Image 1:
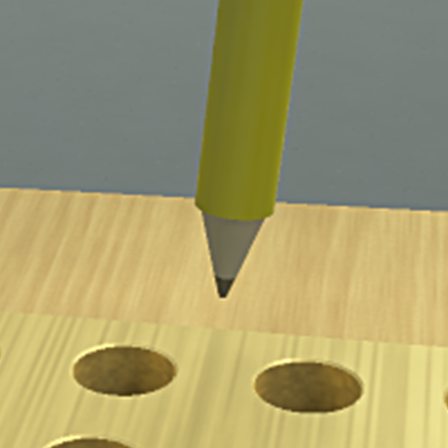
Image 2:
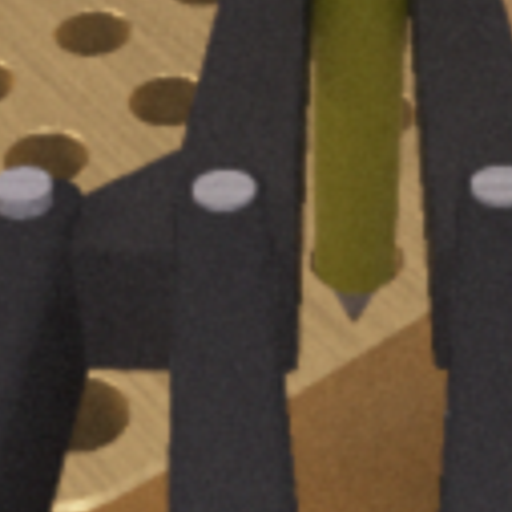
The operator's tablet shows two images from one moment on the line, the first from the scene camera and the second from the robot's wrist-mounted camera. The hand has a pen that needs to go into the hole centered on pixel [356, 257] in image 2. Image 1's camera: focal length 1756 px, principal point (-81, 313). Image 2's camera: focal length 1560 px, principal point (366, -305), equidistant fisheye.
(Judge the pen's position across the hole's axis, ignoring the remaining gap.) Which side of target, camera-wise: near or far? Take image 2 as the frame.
Near.
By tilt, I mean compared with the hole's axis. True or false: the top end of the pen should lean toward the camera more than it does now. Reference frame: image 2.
False
